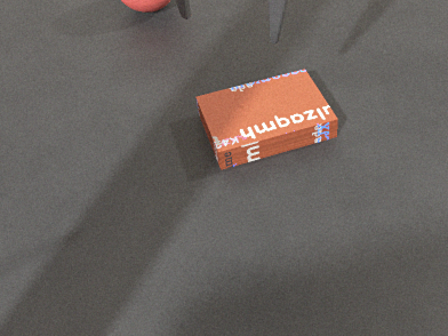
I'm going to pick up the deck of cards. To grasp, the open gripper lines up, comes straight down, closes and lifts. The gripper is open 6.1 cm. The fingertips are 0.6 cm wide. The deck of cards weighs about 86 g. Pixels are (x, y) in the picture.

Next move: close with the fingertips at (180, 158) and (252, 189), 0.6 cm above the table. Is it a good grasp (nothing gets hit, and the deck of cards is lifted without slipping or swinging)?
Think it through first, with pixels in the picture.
Way in: clear.
Between the pads: nothing. They close 0.6 cm to the side of it.
Answer: No.
